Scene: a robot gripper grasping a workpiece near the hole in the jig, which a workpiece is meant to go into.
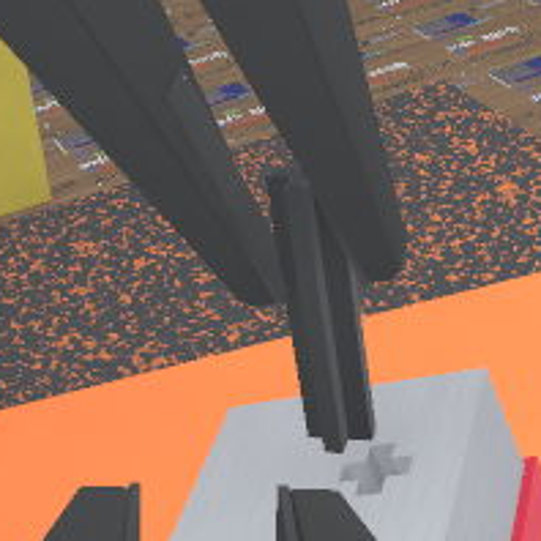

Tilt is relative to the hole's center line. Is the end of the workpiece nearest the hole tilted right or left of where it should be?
left
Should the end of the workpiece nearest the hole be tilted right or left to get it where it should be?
right
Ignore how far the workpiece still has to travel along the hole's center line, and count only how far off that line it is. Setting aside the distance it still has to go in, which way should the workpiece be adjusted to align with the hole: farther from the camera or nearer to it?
Nearer
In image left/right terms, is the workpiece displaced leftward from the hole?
Yes
